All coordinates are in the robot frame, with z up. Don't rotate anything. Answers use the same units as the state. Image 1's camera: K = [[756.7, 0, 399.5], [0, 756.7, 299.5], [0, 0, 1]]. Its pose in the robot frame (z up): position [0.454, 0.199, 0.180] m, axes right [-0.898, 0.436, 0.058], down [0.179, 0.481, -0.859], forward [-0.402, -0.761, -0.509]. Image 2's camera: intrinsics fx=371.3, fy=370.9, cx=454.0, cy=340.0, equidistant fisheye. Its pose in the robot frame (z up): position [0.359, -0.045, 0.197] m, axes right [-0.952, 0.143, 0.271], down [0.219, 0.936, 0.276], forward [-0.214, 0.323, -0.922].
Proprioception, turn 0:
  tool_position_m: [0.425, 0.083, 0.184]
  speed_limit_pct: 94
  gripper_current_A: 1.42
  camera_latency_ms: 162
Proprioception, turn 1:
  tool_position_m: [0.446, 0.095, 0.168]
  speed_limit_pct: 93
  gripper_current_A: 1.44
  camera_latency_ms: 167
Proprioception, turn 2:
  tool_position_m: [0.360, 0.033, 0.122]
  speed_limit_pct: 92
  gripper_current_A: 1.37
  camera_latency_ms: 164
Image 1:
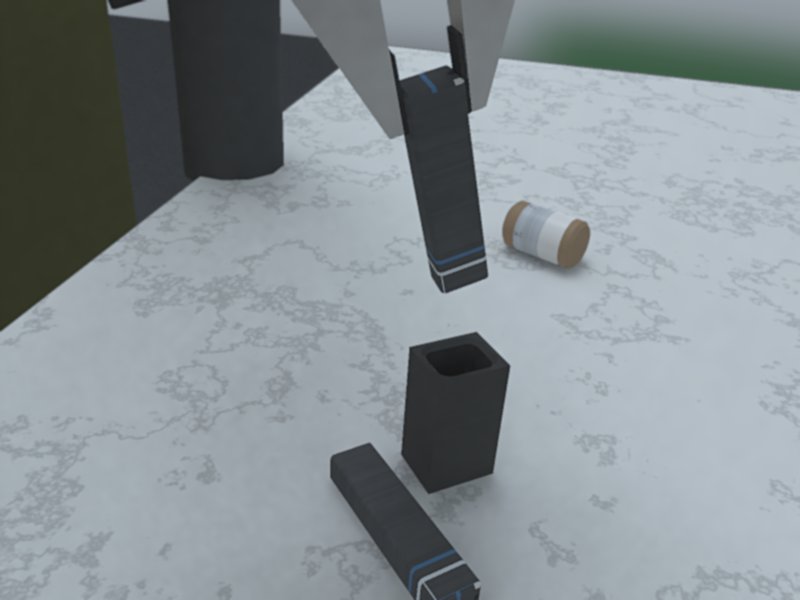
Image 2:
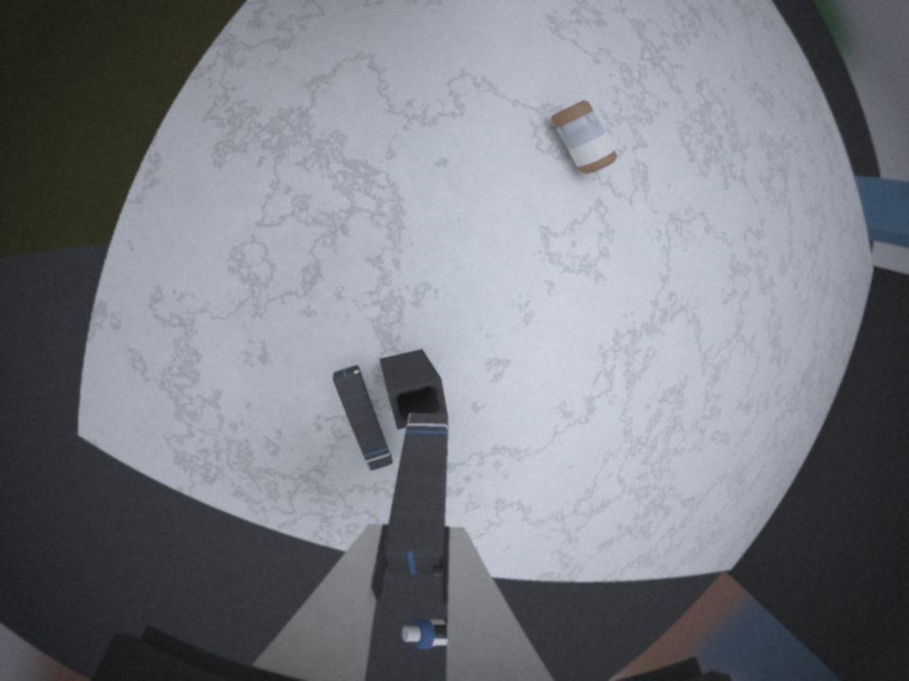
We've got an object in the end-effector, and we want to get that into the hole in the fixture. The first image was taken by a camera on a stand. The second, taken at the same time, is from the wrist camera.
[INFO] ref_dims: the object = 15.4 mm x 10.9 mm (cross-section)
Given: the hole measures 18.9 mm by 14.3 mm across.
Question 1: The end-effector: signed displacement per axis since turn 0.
[-0.065, -0.050, -0.062]
